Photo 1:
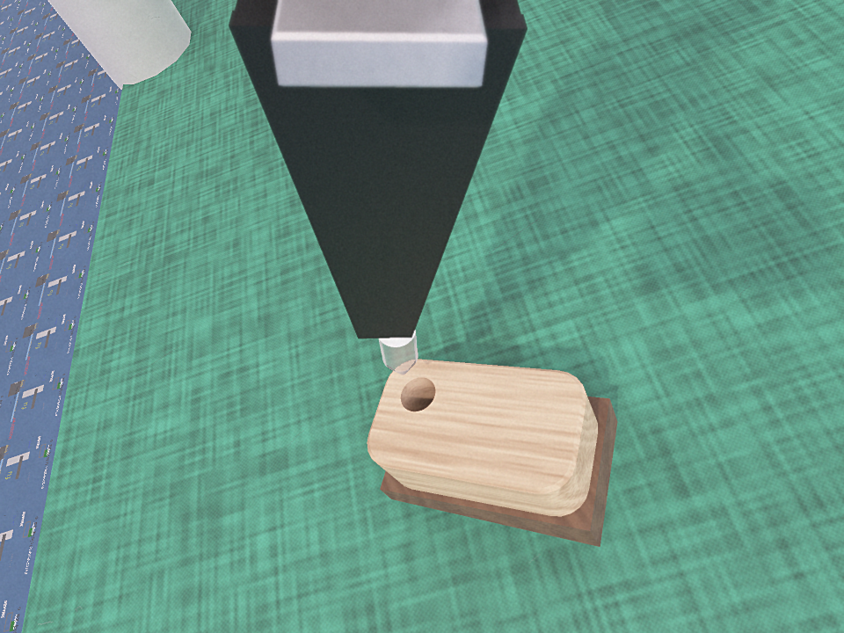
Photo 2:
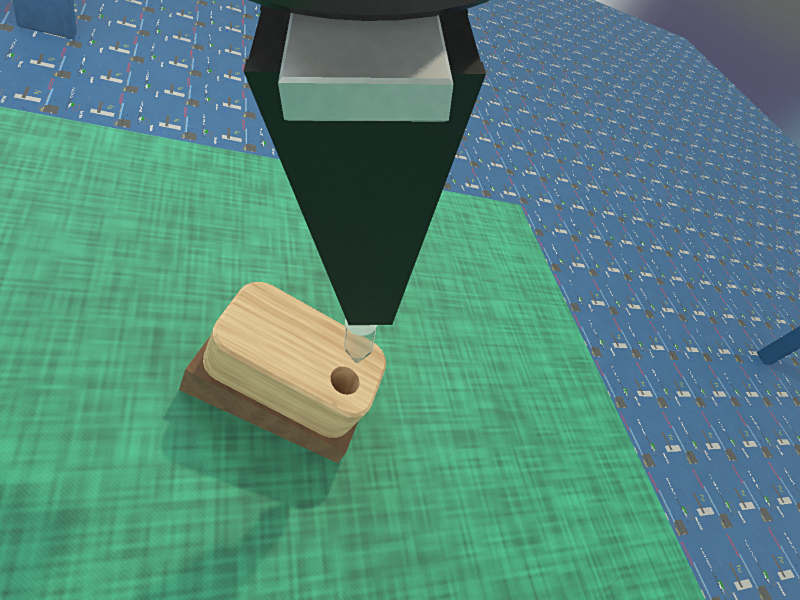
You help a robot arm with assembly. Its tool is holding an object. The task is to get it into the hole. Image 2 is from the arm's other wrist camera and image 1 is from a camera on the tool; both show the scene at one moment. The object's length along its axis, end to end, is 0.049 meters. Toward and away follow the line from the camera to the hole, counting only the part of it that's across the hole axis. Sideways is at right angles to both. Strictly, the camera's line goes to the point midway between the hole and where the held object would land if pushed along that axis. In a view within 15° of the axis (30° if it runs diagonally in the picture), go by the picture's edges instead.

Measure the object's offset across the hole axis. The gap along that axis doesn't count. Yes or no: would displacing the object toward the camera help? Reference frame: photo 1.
No
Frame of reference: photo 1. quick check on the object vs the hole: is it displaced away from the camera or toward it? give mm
toward the camera, 1 mm
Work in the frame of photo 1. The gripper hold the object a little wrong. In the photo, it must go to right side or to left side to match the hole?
Left side
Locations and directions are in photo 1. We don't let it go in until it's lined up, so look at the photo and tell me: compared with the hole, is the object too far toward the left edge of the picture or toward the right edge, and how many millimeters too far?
Toward the right edge, 1 mm
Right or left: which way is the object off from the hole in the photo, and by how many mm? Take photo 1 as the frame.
Right, 1 mm
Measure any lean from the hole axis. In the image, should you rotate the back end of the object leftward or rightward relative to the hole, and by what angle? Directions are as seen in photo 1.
Leftward, 14.8°
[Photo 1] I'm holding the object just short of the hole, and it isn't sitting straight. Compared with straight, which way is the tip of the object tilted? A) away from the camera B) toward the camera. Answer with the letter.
A
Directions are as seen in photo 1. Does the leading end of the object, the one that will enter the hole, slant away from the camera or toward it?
away
